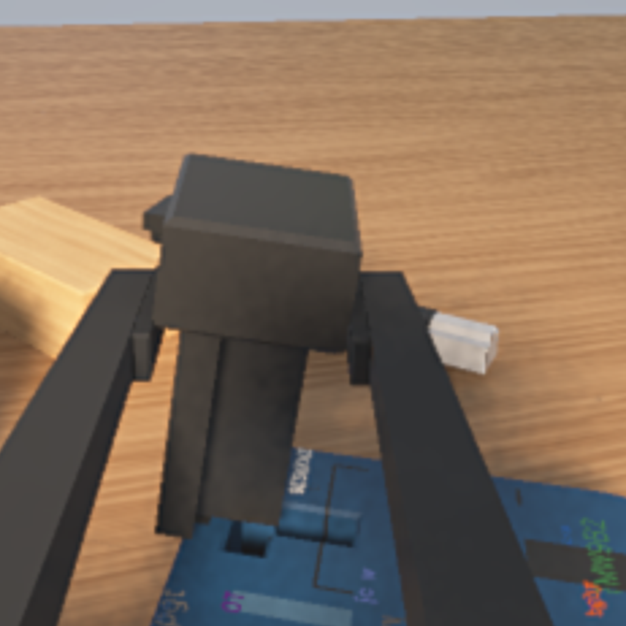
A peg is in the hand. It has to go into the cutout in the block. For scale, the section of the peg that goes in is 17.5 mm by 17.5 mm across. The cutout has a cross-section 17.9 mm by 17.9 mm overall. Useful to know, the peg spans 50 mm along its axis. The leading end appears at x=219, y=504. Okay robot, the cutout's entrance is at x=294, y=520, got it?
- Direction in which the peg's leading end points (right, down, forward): [-0.12, 0.93, 0.34]

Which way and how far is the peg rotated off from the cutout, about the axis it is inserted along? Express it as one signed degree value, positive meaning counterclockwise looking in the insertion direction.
+8°

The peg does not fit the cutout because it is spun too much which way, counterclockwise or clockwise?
counterclockwise
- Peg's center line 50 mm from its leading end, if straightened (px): x=233, y=183

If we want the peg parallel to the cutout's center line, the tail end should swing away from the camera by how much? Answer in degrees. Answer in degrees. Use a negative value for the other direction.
4

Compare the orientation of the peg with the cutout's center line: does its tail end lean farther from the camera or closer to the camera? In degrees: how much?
Closer, 4°
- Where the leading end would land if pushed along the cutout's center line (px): x=219, y=511

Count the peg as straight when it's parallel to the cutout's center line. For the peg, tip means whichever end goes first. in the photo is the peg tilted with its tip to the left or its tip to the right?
left

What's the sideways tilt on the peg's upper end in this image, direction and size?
Right, 5°

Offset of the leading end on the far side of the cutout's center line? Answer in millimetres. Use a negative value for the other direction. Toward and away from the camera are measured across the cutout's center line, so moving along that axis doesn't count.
0.8
